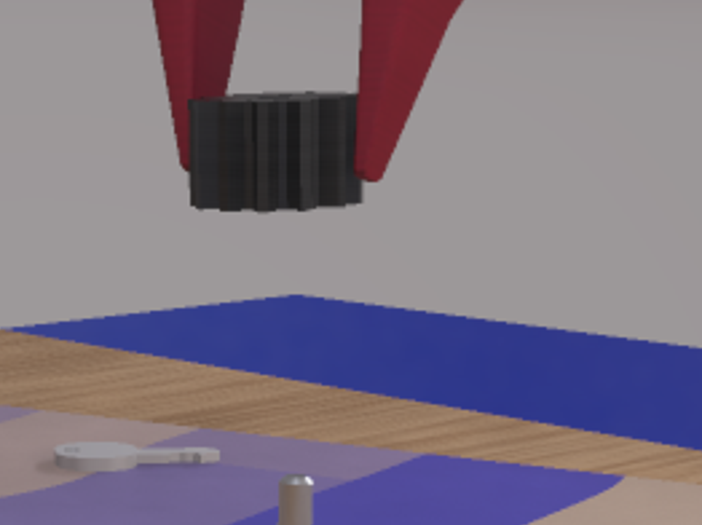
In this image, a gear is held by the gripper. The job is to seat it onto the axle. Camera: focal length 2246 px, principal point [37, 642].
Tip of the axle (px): [295, 476]
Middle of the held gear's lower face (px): [276, 203]
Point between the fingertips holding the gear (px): [279, 176]
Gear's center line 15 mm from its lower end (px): [276, 105]
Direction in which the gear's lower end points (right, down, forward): [0.04, 0.96, 0.28]
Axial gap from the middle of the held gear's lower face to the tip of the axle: 43.6 mm
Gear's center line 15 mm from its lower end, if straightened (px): [279, 105]
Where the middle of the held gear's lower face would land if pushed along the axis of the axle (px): [270, 474]
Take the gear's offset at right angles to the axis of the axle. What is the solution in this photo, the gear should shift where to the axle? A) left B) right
B
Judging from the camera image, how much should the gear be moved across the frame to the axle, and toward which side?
4.1 mm toward the right
